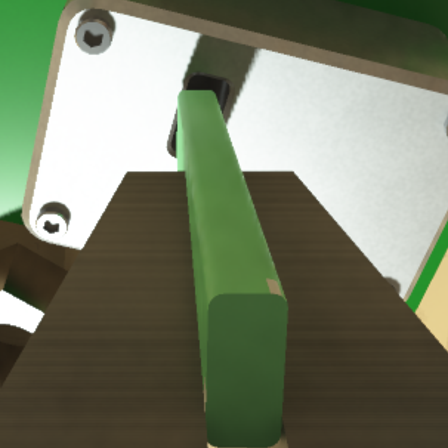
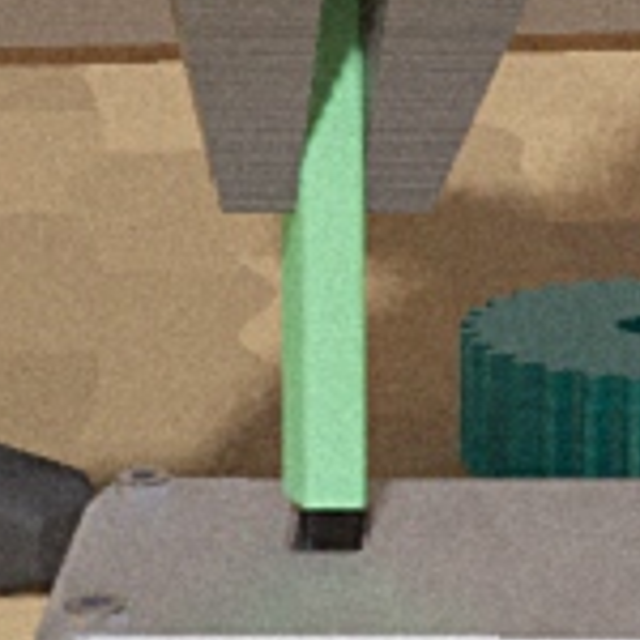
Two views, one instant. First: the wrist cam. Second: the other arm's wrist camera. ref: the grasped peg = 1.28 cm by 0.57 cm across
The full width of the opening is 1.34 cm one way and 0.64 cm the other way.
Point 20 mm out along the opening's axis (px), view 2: (325, 314)
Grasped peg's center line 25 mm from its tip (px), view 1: (207, 185)

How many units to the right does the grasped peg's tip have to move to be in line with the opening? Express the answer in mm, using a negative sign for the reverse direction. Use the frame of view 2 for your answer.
0.4
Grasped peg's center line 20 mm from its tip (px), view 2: (322, 279)
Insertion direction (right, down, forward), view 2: [0.01, 0.94, 0.34]
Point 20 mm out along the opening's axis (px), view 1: (200, 185)

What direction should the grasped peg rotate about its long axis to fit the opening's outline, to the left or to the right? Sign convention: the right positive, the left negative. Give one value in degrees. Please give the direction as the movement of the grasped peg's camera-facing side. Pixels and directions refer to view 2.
-14

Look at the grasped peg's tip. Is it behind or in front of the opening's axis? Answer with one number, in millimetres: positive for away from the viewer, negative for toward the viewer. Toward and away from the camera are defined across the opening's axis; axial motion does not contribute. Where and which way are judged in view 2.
-0.8
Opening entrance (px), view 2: (329, 524)
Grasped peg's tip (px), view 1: (196, 132)
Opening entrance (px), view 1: (199, 119)
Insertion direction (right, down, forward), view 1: [0.05, -0.49, 0.87]
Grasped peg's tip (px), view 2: (324, 498)
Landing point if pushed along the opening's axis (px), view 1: (196, 123)
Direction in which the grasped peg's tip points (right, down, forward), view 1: [0.00, -0.31, 0.95]

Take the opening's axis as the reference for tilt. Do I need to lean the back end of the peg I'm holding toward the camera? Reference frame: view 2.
Yes.
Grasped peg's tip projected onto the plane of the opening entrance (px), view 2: (324, 528)
